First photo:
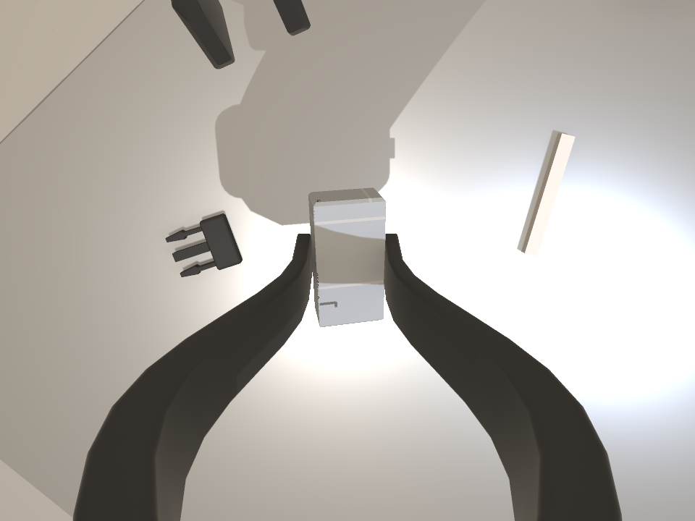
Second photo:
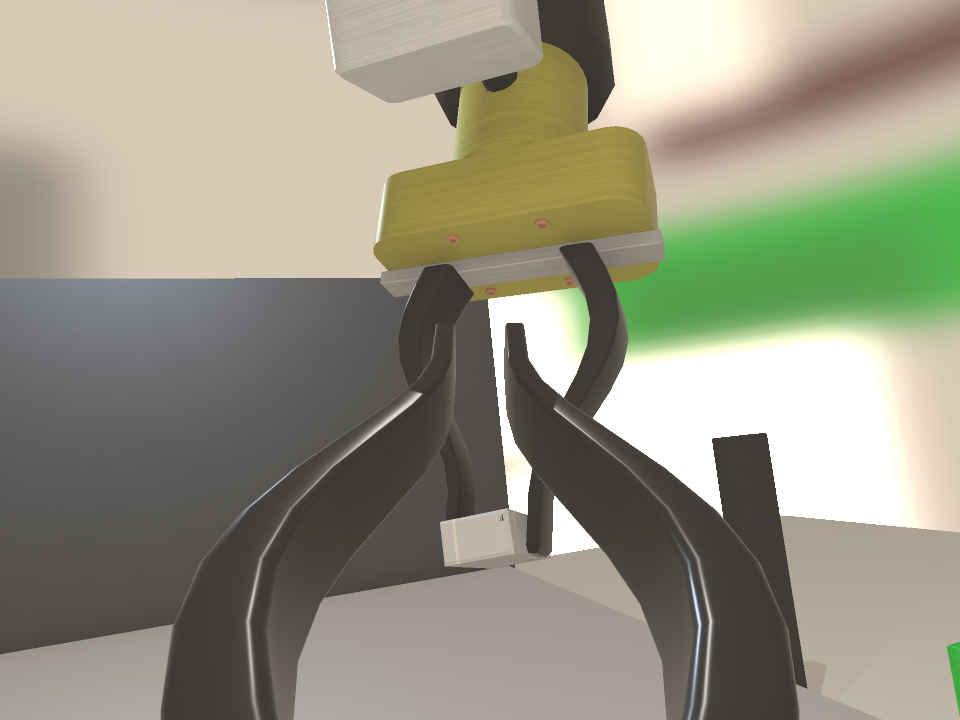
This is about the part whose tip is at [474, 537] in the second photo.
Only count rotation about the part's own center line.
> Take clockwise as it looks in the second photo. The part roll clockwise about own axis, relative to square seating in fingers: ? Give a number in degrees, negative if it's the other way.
-11
